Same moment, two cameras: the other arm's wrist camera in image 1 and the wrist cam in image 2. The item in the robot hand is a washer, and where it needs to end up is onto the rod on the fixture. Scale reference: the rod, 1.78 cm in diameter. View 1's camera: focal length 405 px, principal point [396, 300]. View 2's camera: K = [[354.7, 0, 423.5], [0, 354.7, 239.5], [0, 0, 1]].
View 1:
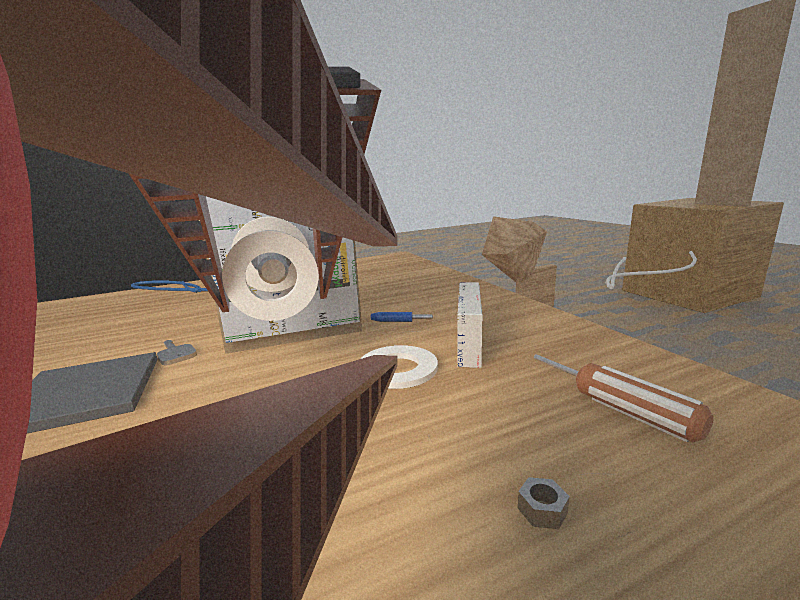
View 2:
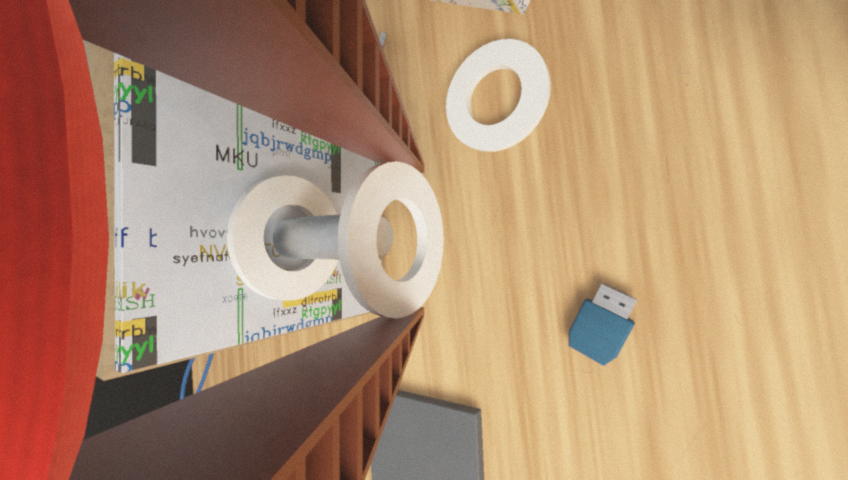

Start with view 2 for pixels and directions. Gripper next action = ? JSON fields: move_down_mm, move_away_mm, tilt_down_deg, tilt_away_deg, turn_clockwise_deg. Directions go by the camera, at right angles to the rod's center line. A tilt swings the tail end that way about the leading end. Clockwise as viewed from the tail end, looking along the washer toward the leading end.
{"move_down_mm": -1.4, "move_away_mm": -1.9, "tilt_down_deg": -1, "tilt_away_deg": 0, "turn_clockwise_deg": 0}
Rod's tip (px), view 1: [273, 270]
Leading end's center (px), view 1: [271, 275]
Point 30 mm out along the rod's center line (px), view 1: [275, 282]
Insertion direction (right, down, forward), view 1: [-0.31, -0.29, 0.91]
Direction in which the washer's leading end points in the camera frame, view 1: [-0.30, -0.29, 0.91]
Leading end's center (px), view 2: [394, 240]
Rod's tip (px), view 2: [381, 236]
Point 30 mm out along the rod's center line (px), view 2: [455, 234]
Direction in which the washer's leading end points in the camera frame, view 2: [-0.83, 0.00, 0.55]
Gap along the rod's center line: 4 mm
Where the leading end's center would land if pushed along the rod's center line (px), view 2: [384, 240]
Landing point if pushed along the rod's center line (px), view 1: [271, 273]
